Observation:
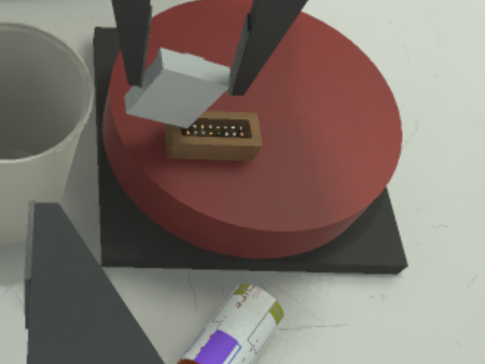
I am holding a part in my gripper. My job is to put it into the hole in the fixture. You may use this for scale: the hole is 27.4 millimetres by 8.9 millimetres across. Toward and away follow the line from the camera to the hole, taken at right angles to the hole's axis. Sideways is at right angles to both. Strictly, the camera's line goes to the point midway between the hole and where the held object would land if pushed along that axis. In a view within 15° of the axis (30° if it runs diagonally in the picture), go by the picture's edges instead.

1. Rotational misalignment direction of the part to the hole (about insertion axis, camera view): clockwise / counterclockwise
counterclockwise

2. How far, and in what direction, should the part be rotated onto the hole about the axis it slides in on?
2.7 degrees clockwise

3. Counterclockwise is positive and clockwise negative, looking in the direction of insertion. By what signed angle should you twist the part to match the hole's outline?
-2.7°

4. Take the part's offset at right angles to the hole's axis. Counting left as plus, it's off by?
23.0 mm

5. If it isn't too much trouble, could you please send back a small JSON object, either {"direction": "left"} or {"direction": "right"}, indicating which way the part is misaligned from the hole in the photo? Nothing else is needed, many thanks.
{"direction": "left"}

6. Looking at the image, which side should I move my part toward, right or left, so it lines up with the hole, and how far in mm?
Right, 23.0 mm

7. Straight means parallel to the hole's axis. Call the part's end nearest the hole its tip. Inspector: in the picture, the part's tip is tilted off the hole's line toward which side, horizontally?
Left

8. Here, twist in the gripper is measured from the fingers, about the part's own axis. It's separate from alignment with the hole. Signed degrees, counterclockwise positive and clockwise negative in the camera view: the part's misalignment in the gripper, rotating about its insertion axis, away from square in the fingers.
11.9°

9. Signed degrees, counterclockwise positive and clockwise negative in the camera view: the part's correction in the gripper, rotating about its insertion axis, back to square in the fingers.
-11.9°
